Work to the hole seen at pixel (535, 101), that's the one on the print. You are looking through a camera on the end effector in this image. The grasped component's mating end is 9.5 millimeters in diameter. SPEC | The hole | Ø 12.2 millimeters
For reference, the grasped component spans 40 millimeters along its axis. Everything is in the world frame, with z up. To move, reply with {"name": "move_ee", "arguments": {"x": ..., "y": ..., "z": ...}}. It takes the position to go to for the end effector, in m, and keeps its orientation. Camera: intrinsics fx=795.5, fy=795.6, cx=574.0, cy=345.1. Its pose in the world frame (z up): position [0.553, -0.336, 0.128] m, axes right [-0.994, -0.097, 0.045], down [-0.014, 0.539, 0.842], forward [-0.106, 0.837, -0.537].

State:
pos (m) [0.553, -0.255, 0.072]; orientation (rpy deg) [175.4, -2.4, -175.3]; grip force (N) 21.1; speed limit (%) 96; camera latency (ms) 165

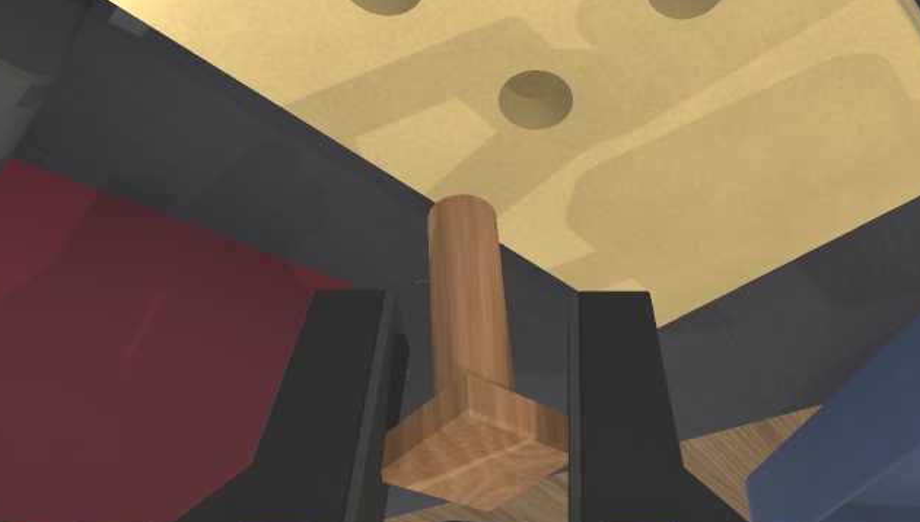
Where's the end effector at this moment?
[0.553, -0.255, 0.072]
